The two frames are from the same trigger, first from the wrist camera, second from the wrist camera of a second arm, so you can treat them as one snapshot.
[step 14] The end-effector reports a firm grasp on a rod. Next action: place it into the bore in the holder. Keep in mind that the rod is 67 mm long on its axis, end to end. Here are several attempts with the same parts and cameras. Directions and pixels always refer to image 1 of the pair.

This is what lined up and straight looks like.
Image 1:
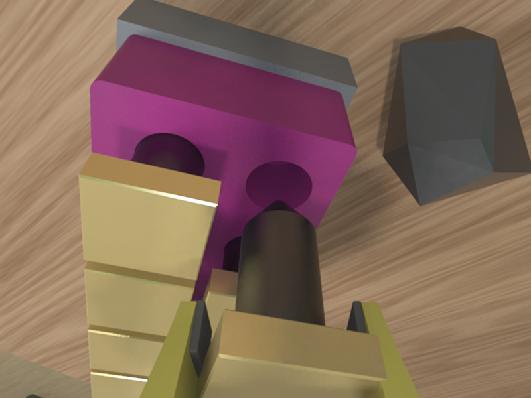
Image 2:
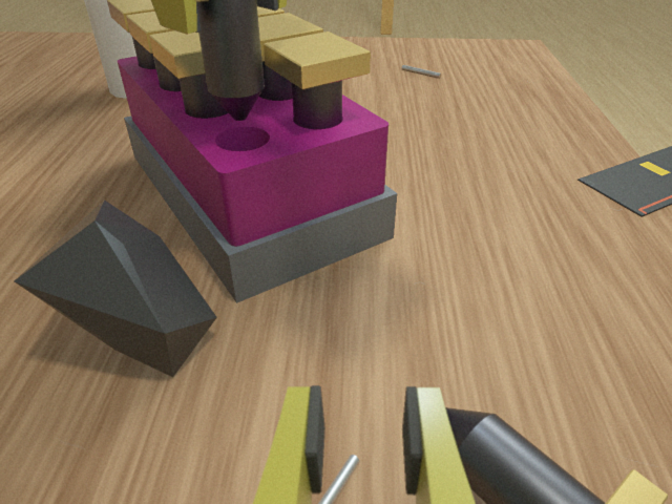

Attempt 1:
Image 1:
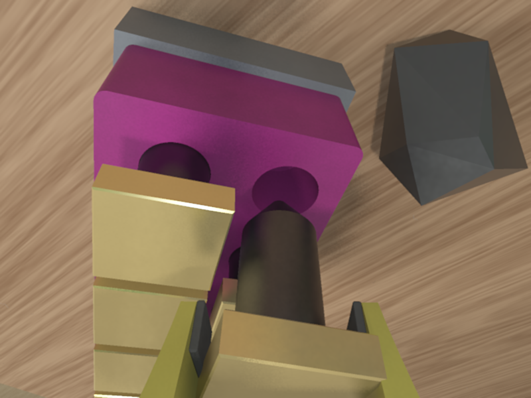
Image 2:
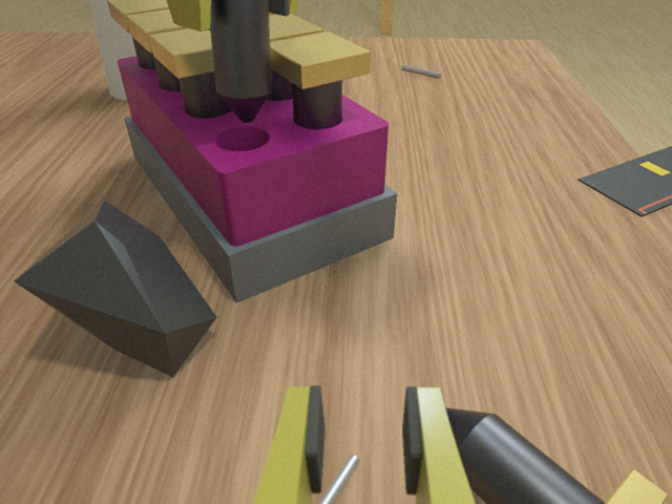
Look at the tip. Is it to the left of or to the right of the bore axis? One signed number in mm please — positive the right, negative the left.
-3

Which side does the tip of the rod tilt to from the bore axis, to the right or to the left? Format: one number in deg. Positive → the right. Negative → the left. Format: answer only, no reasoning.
+4

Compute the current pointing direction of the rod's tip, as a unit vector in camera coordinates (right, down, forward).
[0.02, -0.67, 0.74]

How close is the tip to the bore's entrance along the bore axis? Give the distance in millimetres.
8 mm

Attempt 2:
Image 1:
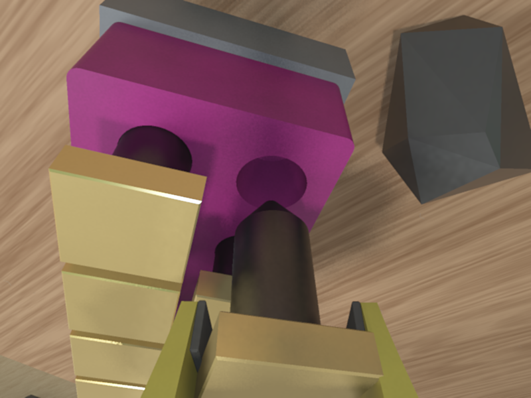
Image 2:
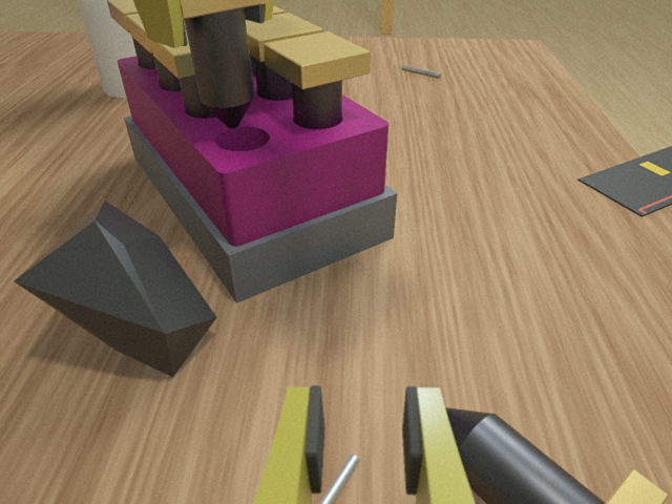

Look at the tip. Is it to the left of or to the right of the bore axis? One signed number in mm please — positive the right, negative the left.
0

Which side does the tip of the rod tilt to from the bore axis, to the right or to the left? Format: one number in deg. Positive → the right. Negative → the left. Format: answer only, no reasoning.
-2

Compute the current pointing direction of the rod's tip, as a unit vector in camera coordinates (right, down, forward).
[-0.01, -0.67, 0.74]

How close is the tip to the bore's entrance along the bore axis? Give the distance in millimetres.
5 mm

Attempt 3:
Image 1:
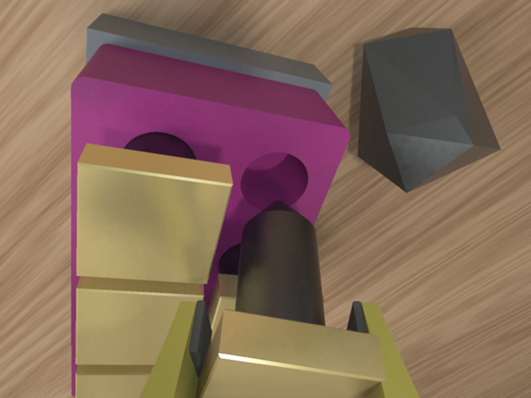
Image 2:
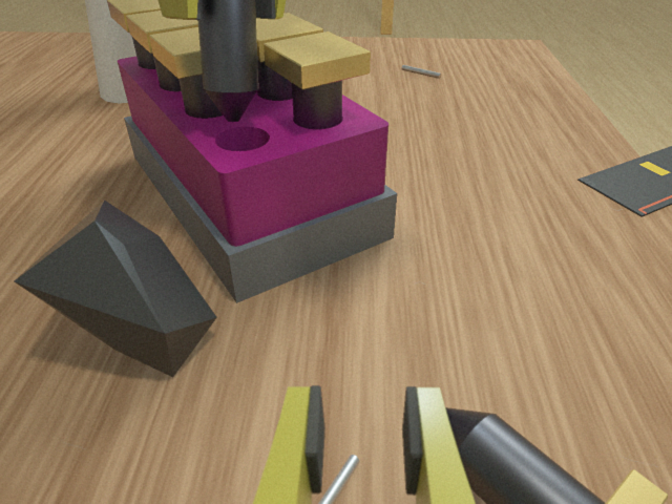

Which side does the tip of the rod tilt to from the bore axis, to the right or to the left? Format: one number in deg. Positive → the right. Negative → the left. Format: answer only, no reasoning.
+12

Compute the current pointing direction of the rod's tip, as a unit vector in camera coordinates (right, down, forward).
[0.02, -0.67, 0.74]

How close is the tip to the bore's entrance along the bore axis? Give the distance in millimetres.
8 mm
